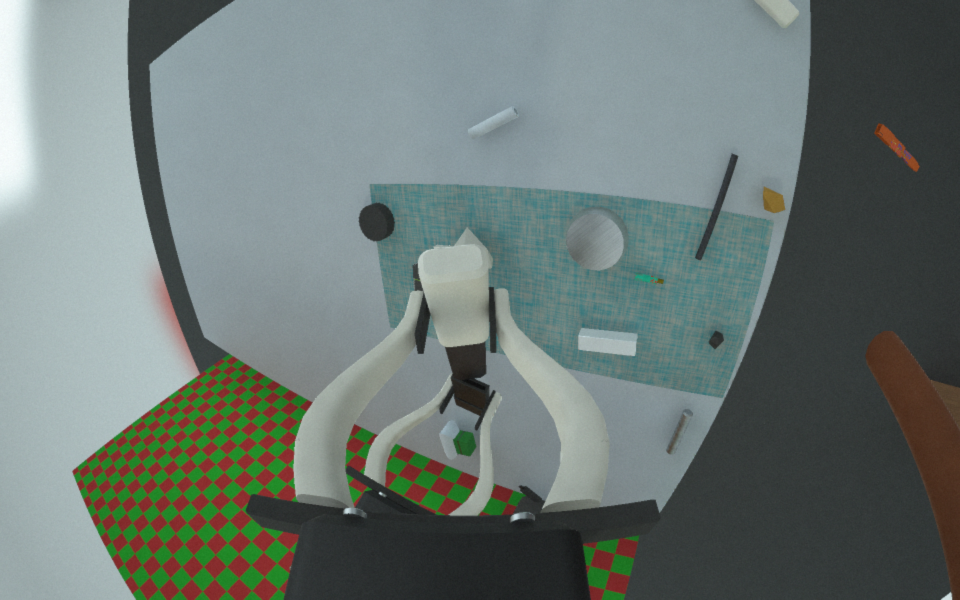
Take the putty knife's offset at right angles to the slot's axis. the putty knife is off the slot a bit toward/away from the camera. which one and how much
away, 2.0 mm
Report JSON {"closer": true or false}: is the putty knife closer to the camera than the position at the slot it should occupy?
{"closer": false}
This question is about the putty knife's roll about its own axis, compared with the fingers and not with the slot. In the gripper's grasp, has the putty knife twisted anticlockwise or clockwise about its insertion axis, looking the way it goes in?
Anticlockwise
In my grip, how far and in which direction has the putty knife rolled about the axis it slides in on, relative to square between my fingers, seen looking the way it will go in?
7° counterclockwise
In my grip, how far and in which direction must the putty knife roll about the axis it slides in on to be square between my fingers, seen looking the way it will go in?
7° clockwise
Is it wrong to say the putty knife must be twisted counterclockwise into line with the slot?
Yes
